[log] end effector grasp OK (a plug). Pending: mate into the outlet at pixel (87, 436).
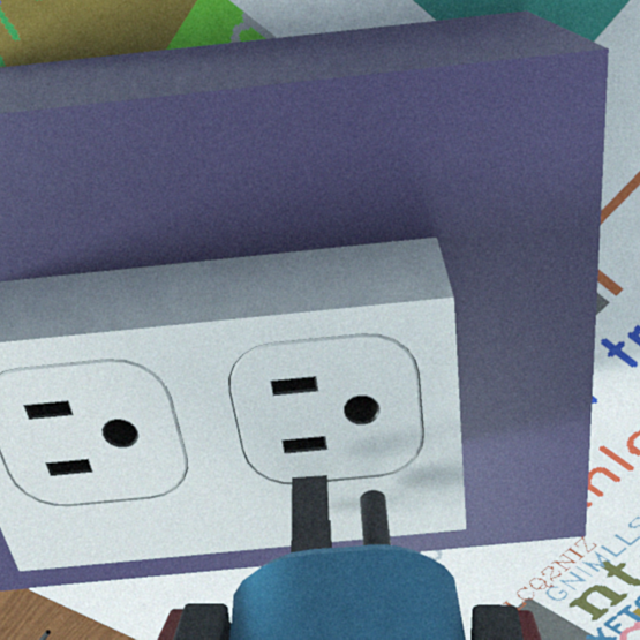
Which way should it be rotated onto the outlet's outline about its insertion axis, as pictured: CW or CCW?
CCW

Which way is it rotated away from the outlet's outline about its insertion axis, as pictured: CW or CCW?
CW

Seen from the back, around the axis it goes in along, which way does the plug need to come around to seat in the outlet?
Counterclockwise

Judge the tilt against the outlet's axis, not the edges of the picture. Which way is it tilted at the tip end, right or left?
left

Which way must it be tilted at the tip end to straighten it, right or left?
right

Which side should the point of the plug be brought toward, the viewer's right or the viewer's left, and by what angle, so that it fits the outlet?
The viewer's right, 5.6°

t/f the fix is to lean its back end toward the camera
true

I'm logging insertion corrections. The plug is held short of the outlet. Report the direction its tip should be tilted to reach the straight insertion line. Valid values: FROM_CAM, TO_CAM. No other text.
FROM_CAM

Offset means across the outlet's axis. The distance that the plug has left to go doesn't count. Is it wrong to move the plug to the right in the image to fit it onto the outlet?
Yes

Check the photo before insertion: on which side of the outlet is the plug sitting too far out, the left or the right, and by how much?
The right, 46.2 mm
